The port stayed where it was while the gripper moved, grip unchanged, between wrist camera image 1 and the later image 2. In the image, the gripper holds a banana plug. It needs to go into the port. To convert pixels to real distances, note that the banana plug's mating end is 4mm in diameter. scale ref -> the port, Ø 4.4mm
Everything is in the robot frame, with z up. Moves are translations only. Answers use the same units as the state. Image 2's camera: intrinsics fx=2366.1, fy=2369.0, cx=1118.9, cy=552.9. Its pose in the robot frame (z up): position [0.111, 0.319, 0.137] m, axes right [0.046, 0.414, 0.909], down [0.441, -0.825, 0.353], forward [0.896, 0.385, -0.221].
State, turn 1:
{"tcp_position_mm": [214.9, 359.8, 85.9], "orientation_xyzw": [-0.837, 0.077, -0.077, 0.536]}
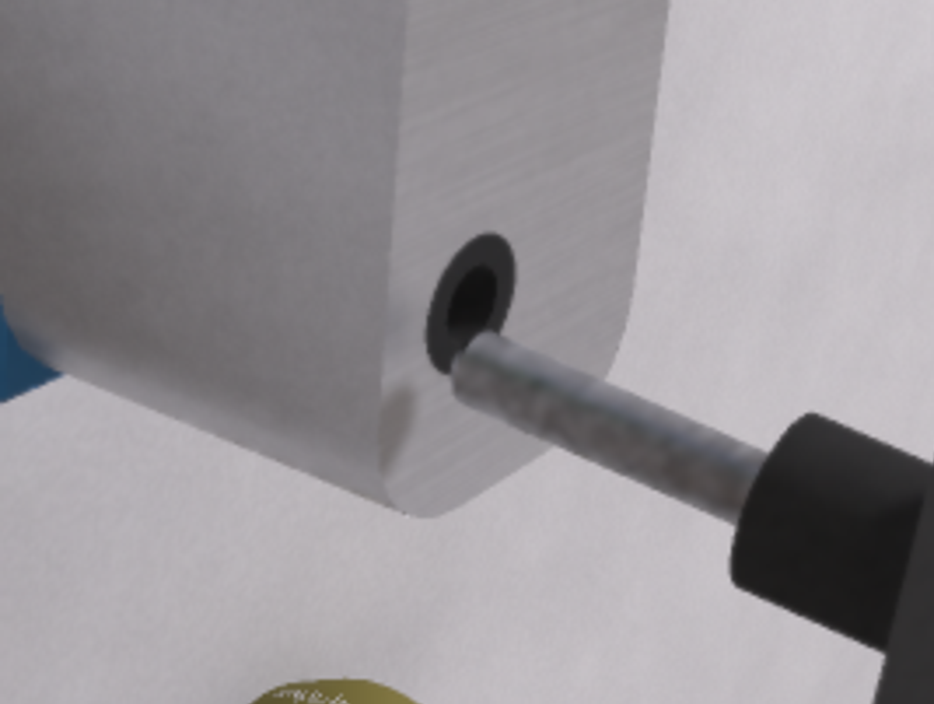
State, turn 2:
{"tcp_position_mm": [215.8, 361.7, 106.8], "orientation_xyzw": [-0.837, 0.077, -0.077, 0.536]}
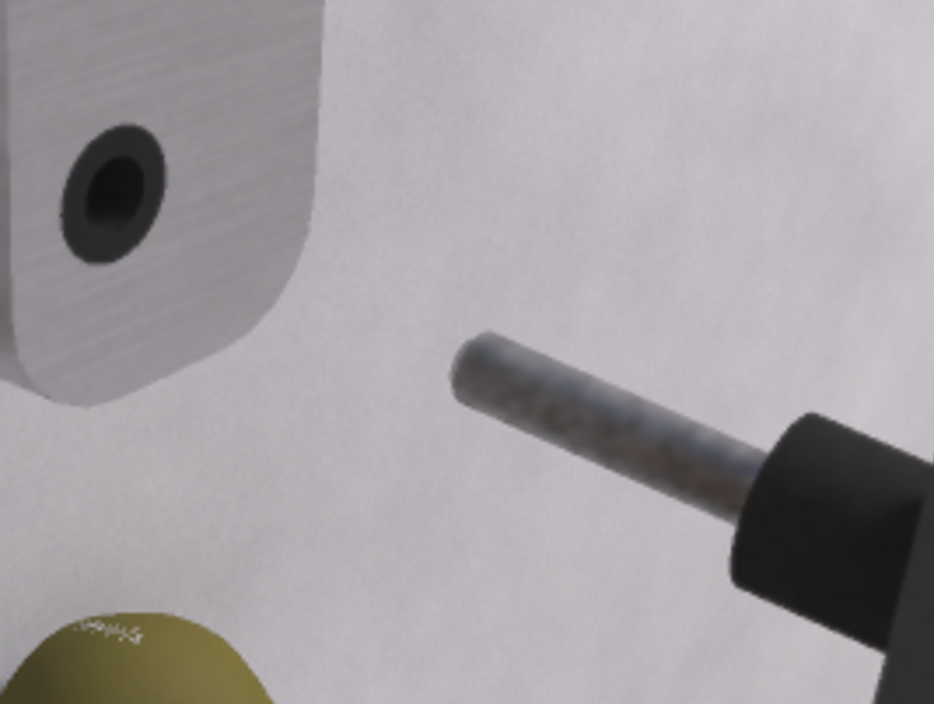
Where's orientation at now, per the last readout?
[-0.837, 0.077, -0.077, 0.536]
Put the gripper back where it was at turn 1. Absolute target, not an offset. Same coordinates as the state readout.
[214.9, 359.8, 85.9]
